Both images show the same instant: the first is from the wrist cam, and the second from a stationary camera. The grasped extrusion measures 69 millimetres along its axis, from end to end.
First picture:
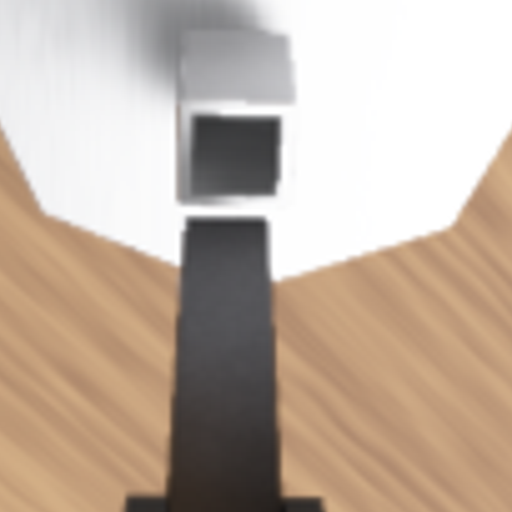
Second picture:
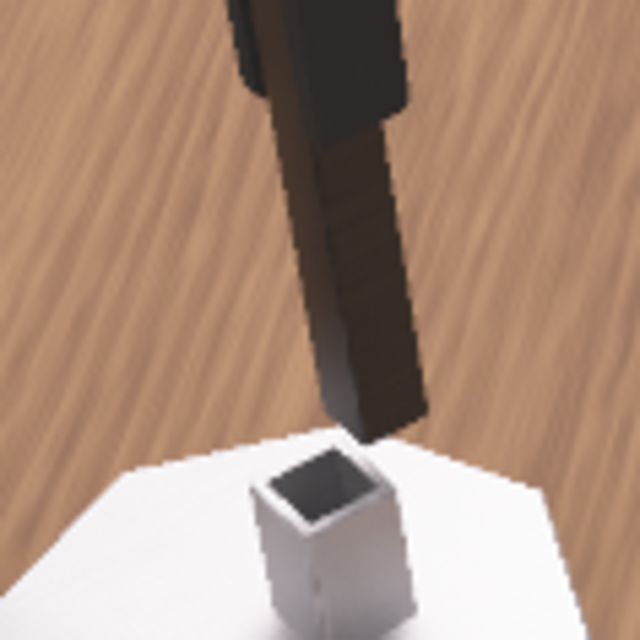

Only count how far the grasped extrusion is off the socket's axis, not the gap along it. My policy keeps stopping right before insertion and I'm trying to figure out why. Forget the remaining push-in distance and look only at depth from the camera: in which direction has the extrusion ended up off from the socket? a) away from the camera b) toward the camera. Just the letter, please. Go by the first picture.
a
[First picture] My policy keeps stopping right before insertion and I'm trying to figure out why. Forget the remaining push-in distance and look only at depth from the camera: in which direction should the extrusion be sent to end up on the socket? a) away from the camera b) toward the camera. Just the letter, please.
b
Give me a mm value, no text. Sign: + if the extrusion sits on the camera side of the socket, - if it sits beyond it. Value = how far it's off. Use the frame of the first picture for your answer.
-8.6
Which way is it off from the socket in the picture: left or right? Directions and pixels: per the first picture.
Left
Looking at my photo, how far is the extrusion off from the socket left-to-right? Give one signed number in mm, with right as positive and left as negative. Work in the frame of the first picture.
-1.2 mm
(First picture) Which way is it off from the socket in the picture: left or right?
Left
